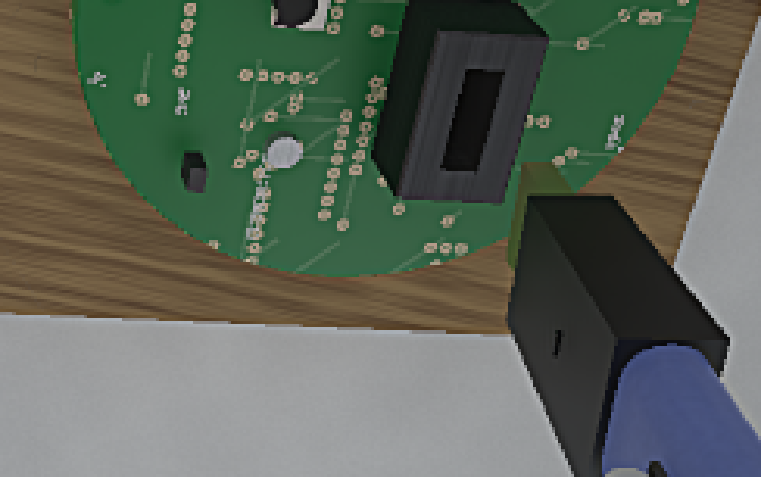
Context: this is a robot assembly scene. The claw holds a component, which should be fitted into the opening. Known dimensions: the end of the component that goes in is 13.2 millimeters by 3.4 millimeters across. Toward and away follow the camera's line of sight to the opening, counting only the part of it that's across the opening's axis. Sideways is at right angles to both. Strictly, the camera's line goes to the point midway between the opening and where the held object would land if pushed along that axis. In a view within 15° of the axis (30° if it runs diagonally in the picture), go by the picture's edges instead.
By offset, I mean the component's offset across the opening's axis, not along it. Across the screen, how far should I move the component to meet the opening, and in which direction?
0.8 mm to the right

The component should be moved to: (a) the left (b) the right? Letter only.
b

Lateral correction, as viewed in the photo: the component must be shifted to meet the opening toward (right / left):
Right

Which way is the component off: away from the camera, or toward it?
toward

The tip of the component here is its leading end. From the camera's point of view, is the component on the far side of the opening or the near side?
The near side

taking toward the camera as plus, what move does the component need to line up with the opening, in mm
-2.0 mm

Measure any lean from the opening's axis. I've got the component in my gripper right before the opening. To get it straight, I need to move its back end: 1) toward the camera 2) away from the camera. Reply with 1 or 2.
2

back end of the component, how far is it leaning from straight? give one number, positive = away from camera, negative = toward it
-3.0°

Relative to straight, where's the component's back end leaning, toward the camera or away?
It's leaning toward the camera.

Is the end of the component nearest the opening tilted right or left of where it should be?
right

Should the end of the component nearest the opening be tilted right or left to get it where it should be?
left

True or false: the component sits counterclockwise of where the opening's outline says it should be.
True.

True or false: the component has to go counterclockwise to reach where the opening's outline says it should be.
False.

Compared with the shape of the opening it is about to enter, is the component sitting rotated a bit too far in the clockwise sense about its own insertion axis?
No
